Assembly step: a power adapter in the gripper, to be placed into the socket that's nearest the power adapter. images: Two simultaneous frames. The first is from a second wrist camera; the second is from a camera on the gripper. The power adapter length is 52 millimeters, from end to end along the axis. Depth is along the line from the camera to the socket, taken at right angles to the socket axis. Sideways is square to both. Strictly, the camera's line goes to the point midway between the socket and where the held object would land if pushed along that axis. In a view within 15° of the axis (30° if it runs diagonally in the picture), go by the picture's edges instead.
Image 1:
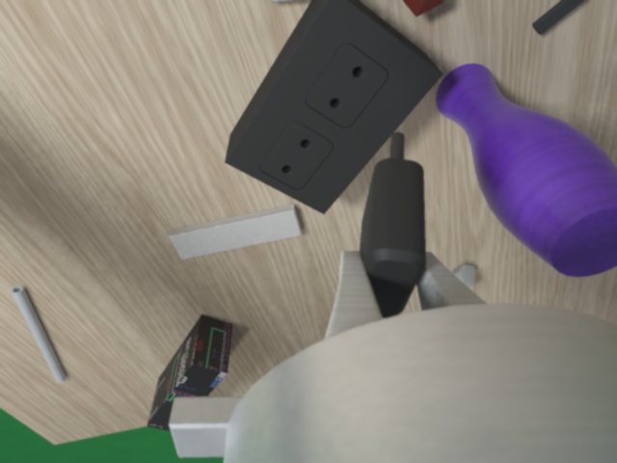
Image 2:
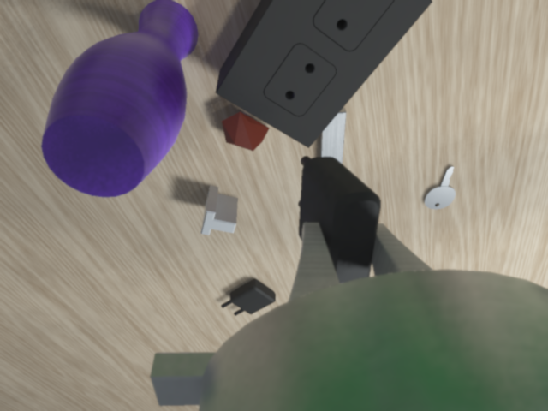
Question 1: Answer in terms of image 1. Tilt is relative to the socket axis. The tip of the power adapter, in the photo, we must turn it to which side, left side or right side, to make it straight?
left
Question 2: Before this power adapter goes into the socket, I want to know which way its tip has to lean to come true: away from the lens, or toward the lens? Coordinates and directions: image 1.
Away from the lens
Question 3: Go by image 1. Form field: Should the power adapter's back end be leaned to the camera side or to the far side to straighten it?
The back end should be leaned 9° to the camera side.
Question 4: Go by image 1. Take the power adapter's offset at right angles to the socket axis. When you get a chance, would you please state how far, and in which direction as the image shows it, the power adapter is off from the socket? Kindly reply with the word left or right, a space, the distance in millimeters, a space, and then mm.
right 8 mm
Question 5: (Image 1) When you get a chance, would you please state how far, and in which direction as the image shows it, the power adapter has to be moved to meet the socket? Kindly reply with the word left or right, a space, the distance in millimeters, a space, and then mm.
left 8 mm
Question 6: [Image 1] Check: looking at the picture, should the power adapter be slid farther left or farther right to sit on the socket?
Farther left
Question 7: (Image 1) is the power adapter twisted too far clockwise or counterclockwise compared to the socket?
counterclockwise
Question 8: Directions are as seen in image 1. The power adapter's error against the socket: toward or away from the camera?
Toward
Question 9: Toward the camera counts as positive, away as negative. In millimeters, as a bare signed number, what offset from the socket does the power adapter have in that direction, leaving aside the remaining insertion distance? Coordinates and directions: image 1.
5
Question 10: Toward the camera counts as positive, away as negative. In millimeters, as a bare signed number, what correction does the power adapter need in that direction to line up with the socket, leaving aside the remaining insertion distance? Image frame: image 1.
-5
